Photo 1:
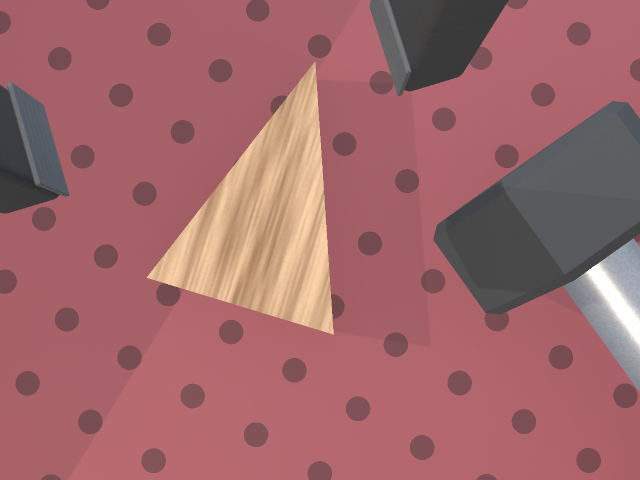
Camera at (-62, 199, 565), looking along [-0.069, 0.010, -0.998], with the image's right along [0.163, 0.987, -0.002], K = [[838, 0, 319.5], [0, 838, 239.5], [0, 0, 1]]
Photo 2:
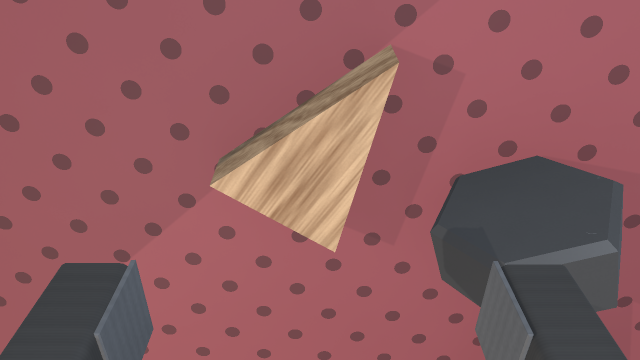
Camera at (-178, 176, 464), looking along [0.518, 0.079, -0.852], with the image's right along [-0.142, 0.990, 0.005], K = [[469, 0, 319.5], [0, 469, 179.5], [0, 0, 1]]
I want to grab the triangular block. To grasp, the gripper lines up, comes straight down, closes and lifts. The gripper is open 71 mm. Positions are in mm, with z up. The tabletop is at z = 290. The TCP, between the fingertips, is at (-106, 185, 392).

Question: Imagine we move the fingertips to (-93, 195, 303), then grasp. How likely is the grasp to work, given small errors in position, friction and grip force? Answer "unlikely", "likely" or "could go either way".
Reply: unlikely
